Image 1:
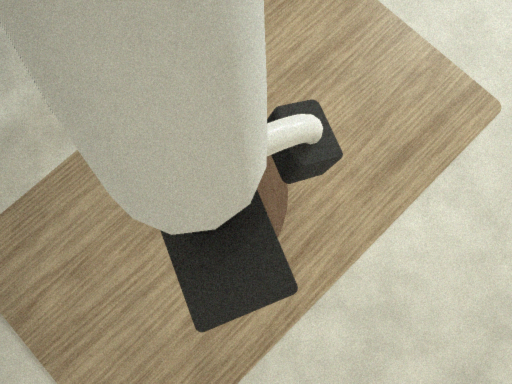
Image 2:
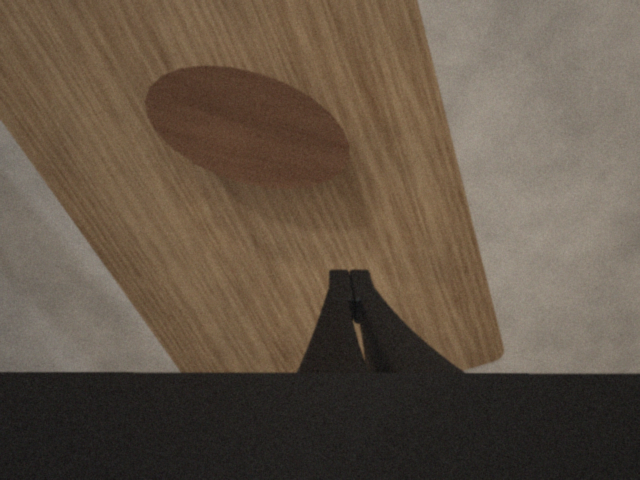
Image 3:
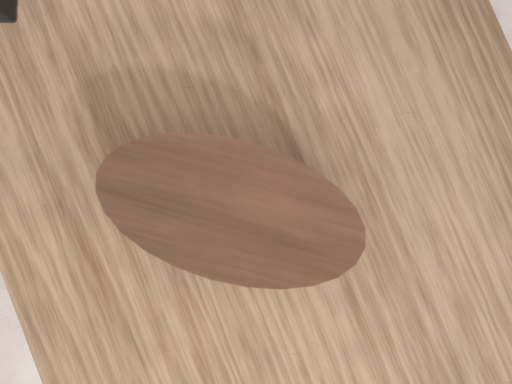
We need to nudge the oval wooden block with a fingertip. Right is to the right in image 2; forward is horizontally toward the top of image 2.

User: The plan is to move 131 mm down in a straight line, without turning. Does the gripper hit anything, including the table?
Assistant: No
